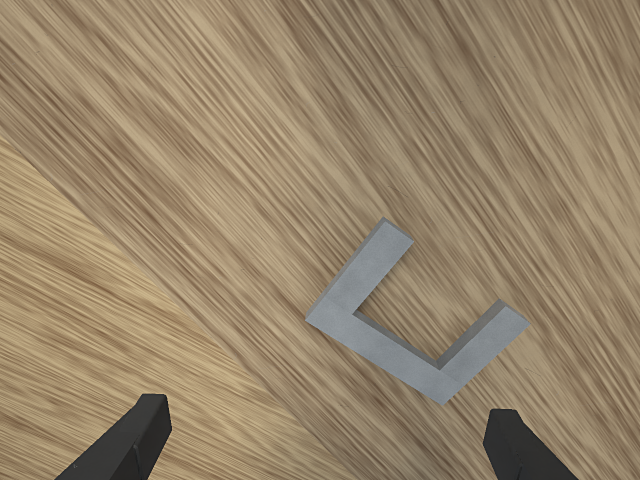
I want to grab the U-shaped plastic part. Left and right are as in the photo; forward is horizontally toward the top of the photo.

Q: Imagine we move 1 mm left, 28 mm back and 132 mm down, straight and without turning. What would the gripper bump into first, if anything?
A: The table
